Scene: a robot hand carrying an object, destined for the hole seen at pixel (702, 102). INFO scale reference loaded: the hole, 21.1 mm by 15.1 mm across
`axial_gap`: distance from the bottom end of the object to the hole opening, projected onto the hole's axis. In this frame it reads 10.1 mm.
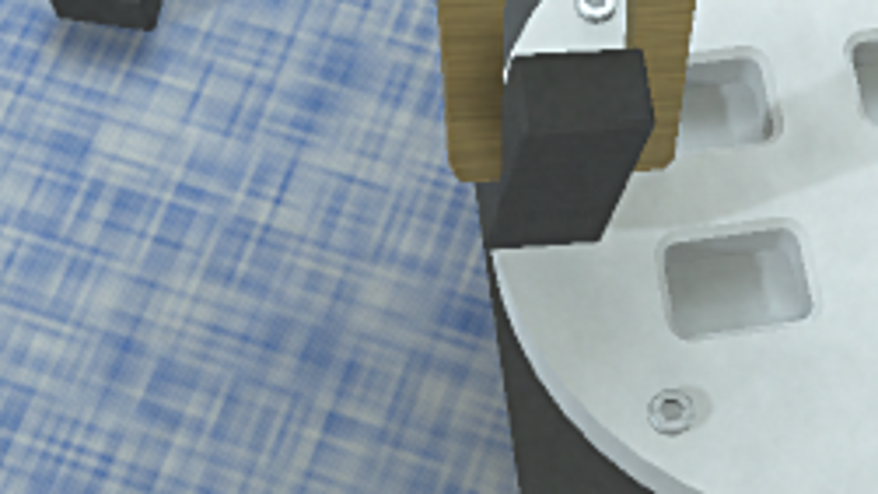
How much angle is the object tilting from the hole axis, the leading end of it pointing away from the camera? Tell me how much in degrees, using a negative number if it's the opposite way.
-1.5
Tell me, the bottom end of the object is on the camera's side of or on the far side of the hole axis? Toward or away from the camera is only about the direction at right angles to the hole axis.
Camera's side
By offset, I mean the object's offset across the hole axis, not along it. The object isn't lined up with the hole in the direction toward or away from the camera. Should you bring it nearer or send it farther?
Farther
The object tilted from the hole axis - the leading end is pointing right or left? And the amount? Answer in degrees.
8.0 degrees left
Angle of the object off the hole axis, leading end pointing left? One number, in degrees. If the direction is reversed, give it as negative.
8.0
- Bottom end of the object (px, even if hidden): (537,212)
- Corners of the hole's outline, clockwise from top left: (628,68), (759,51), (778,136), (644,154)
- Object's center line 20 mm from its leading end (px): (559,155)
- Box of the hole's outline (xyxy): [628, 51, 778, 154]
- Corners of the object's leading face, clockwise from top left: (481,185), (585,178), (594,239), (489,246)
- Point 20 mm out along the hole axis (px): (714,42)
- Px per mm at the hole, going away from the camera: 5.7
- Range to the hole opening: 29.5 cm
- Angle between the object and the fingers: 40.4 degrees
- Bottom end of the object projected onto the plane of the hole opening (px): (537,238)
